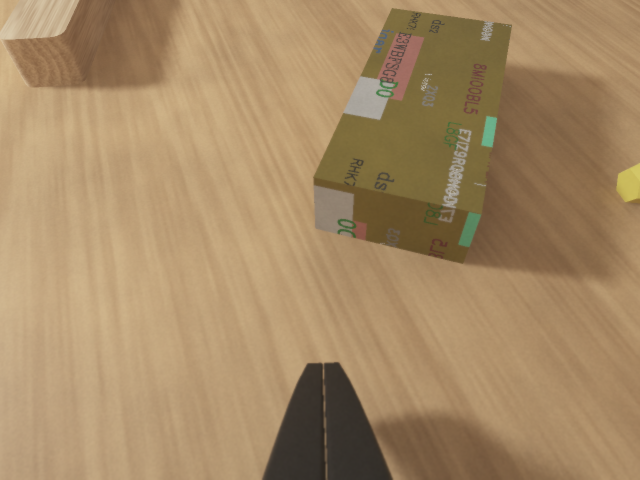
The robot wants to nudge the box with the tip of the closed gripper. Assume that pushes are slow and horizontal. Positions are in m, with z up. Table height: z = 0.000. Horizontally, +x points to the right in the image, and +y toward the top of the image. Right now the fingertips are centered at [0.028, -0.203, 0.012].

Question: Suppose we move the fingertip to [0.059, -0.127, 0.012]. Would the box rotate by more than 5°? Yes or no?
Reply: No

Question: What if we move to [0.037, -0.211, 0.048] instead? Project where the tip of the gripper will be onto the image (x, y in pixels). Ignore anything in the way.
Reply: [367, 345]

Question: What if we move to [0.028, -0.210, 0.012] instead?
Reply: [323, 407]
